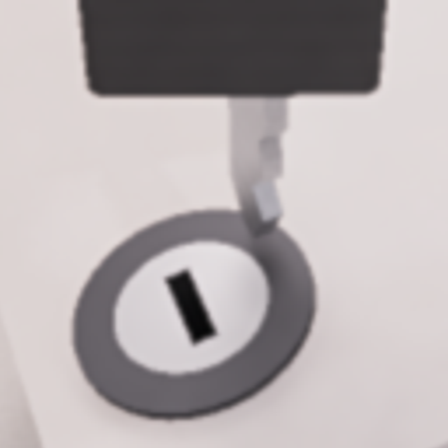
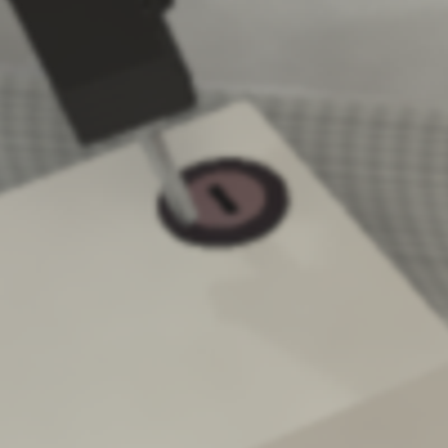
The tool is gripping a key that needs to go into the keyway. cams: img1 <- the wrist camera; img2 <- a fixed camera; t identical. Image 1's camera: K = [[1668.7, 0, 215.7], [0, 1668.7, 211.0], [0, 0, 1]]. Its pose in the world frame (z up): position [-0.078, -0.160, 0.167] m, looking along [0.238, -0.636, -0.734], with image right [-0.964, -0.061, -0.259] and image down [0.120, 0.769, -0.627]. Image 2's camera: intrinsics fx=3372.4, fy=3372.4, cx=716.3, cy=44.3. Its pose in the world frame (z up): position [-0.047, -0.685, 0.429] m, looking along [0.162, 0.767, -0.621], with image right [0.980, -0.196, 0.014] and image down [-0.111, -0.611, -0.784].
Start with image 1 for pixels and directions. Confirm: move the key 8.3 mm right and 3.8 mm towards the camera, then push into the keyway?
Not yet. That move goes the wrong way. Swing the key's back end 12.8° left and 5.3° away from the camera, pivoting on its tip. Roll it 2.7° clockwise, as seen from its back end. Shift the key 8.3 mm left and 3.8 mm towards the camera. Then guide it straight in.

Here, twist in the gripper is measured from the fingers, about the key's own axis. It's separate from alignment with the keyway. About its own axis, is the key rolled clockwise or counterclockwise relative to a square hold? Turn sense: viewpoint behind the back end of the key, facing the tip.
counterclockwise

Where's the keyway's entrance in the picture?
(190, 306)

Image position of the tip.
(257, 226)

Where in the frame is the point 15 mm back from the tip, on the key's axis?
(257, 111)

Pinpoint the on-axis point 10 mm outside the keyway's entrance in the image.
(158, 236)

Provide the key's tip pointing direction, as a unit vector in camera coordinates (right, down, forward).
[0.02, 0.63, 0.77]

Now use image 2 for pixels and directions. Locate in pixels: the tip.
(187, 220)

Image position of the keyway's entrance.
(223, 199)

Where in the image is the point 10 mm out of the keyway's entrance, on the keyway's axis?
(218, 154)

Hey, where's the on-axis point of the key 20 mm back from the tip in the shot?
(148, 134)

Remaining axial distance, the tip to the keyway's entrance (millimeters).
2.0 mm

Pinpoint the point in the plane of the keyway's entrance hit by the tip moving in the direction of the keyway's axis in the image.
(188, 229)

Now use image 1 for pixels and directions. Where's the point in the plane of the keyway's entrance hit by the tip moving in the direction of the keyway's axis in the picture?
(263, 240)

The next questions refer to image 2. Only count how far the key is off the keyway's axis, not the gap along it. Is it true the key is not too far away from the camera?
Yes
